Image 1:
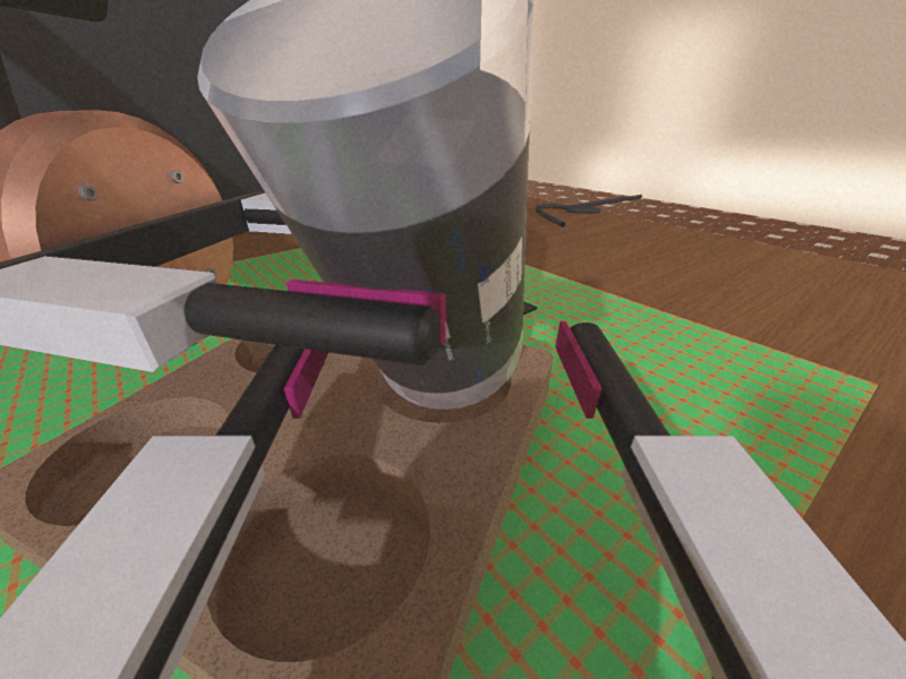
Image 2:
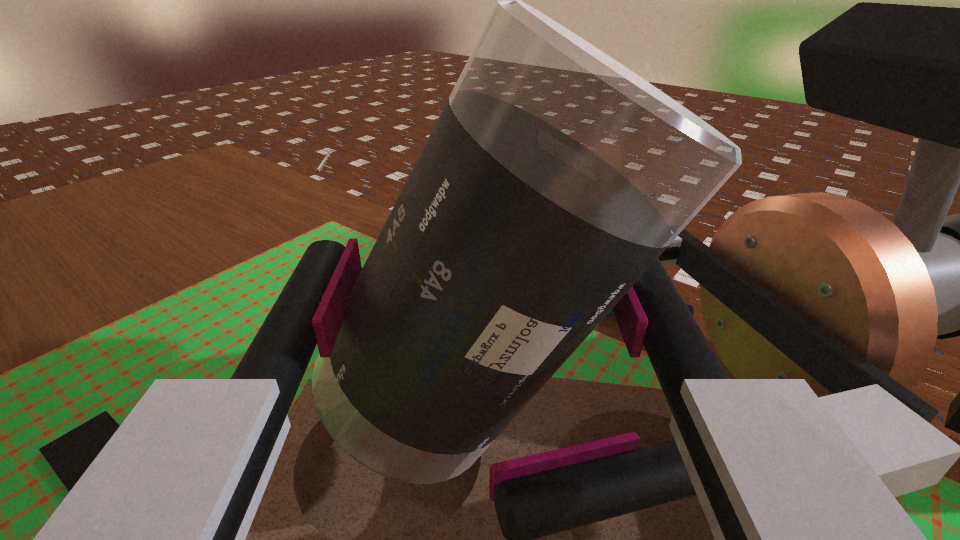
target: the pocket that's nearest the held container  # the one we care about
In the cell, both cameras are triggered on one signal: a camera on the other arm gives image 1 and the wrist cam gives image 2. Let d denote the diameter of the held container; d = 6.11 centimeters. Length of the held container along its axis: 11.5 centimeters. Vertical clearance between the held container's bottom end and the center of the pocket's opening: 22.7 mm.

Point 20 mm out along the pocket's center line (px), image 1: [442, 340]
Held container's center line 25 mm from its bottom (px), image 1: [439, 308]
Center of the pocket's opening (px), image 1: [443, 376]
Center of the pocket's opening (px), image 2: [389, 453]
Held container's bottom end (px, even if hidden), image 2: [403, 397]
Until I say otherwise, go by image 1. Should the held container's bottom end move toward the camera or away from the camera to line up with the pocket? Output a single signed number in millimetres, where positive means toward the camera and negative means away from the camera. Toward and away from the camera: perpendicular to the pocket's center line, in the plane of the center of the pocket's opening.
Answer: -7.3
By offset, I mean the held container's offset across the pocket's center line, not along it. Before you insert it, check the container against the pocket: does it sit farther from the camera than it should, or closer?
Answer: Closer
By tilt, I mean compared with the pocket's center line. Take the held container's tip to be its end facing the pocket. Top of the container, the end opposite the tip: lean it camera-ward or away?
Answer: Away
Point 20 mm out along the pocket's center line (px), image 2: [383, 414]
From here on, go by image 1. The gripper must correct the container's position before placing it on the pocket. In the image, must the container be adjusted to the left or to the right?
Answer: To the left
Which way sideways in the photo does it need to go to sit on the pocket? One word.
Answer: left
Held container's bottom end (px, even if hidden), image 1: [448, 343]
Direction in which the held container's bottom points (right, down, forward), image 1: [0.15, 0.50, 0.85]
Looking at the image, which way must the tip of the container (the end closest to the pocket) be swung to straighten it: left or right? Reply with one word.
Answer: left
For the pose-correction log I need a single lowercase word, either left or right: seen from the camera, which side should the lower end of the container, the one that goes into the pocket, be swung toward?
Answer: left
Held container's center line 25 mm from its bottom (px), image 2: [437, 347]
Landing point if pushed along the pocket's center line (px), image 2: [409, 441]
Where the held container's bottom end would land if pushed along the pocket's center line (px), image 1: [449, 386]
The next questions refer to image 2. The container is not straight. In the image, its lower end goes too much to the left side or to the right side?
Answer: left
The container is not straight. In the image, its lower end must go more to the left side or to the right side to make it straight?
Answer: right
